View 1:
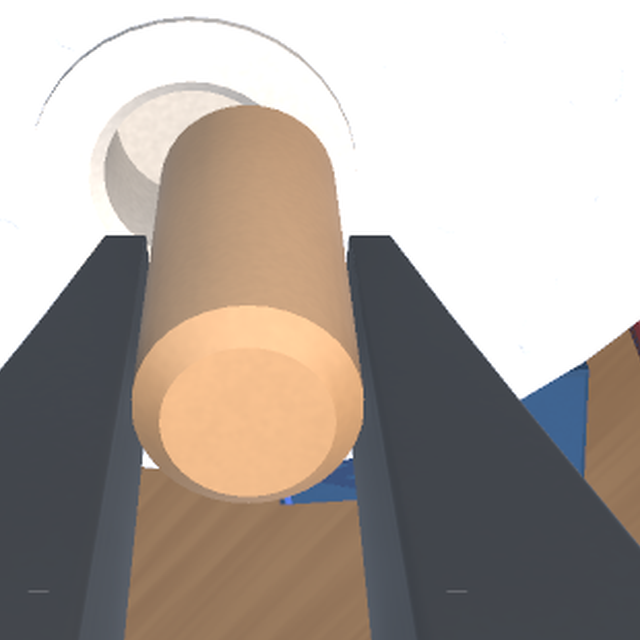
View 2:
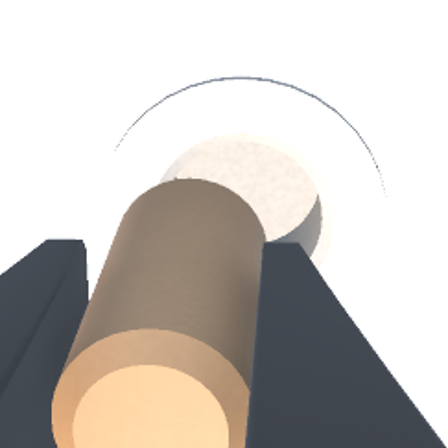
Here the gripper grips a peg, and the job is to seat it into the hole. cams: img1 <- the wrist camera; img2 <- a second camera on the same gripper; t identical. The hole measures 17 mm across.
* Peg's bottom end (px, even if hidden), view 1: (247, 179)
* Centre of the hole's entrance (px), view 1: (193, 181)
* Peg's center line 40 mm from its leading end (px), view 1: (247, 414)
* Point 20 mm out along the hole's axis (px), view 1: (185, 279)
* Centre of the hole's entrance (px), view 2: (242, 222)
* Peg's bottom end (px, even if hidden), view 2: (192, 244)
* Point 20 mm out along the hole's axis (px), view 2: (233, 294)
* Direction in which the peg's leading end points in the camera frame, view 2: [0.03, -0.40, 0.91]
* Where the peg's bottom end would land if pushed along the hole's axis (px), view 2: (194, 235)
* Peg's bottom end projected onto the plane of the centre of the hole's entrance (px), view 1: (247, 166)
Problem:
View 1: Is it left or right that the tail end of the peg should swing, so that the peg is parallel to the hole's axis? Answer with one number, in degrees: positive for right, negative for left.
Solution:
0
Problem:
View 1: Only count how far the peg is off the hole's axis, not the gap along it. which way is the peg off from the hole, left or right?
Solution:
right
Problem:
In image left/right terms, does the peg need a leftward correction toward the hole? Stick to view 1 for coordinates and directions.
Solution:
Yes
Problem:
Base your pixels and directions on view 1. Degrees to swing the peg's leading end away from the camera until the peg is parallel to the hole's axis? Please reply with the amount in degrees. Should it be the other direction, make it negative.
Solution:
0
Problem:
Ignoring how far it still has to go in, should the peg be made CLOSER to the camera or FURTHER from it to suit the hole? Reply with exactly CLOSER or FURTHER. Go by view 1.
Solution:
FURTHER
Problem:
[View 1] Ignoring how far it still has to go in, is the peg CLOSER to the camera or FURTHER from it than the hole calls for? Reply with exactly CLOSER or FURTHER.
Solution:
CLOSER
